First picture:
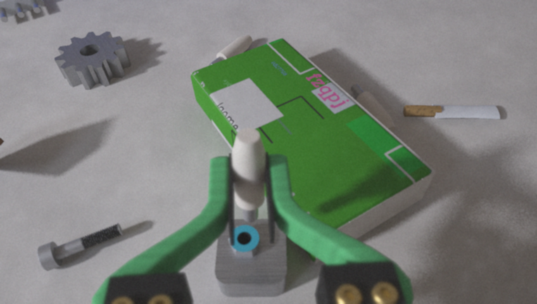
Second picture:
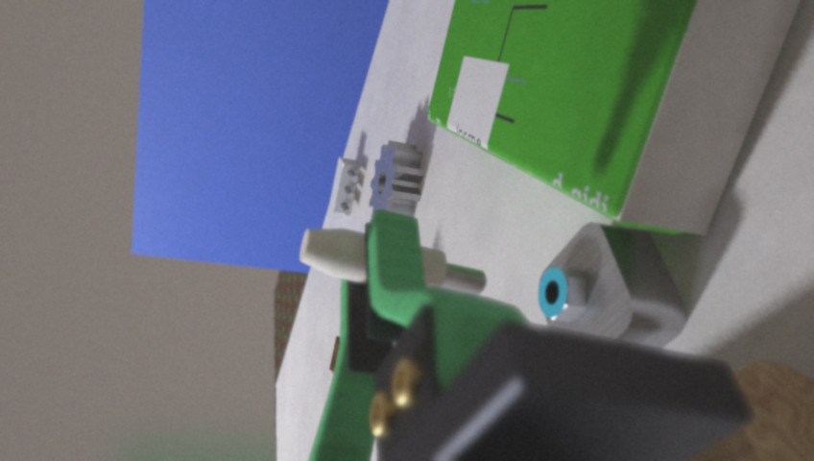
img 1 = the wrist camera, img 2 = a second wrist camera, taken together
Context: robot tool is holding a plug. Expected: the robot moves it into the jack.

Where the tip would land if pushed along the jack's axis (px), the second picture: (564, 292)
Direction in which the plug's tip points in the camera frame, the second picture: [0.93, 0.22, 0.31]

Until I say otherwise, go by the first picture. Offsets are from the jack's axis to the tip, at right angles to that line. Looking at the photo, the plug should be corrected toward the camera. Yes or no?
No

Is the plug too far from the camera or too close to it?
Too close to the camera, by 3.3 mm.
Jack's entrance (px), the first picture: (244, 238)

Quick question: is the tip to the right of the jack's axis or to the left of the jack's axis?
Right

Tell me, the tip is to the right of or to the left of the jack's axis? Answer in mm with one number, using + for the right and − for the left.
3.5
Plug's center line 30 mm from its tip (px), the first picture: (248, 159)
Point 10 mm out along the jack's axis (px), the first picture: (242, 225)

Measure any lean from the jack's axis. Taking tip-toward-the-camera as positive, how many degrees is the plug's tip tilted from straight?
3.9 degrees

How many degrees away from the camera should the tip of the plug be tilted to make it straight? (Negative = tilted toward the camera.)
3.9°
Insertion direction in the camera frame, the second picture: [0.94, 0.13, 0.33]
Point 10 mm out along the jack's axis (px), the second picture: (515, 288)
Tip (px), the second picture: (482, 283)
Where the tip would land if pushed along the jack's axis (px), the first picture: (254, 244)

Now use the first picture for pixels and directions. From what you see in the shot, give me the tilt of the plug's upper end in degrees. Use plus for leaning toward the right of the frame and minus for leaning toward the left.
3.2°

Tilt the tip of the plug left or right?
Right
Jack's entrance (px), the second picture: (552, 292)
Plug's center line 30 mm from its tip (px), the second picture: (351, 254)
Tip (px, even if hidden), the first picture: (250, 217)
